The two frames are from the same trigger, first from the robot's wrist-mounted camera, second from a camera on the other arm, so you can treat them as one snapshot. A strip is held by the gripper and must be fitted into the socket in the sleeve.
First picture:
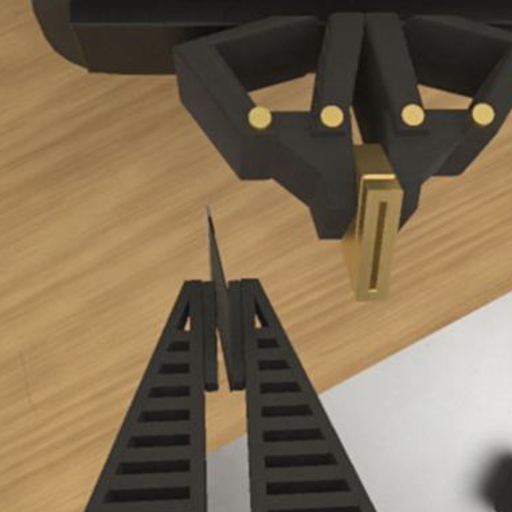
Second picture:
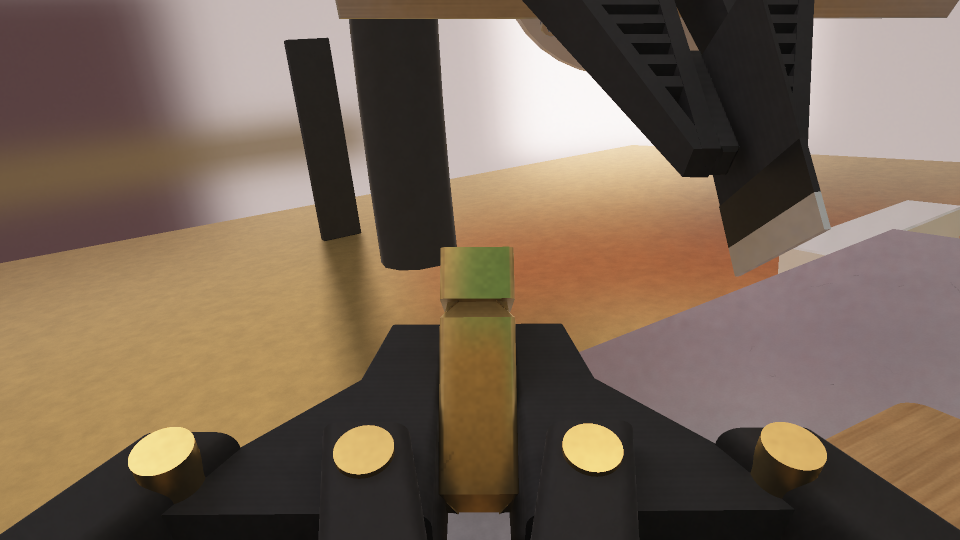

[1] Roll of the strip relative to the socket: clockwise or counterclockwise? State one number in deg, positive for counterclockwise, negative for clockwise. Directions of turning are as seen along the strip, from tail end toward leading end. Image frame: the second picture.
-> 0

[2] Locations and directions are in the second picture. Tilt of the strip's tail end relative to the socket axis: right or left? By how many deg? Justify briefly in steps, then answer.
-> Leading end at (775, 256)
30 mm back along its center line: (720, 34)
If it were straight, that would be at (746, 31)
The difference has a component of 26.7 px left
At about 8.45 px/mm, that's 26.7 / 8.45 = 3.2 mm
Its tail end leans asin(3.2 / 30) = 6° that way, so its leading end points right
Answer: Left, 6°

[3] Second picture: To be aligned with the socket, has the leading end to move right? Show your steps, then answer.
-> Leading end at (775, 256), socket at (477, 277)
Gap along the axis ≈ 1.9 mm
Pushed straight in, it lands at (778, 272)
Its miss has a component of 300.4 px right
Scale that way ≈ 8.81 px/mm
Offset = 300.4 / 8.81 = 34.1 mm
Answer: No
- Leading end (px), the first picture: (209, 251)
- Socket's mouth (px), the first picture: (378, 248)
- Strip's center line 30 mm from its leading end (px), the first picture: (229, 345)
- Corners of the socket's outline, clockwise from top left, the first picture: (380, 202), (387, 202), (376, 290), (369, 290)
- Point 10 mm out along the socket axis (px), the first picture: (388, 275)
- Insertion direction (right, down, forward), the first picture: [-0.08, -0.62, 0.78]
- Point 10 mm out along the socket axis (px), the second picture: (476, 197)
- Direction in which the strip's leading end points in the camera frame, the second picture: [0.11, 0.96, -0.24]
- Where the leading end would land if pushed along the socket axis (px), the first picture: (209, 246)

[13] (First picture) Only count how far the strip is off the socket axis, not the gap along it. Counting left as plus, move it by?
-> -33.8 mm

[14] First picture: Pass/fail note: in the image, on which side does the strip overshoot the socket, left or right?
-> Left
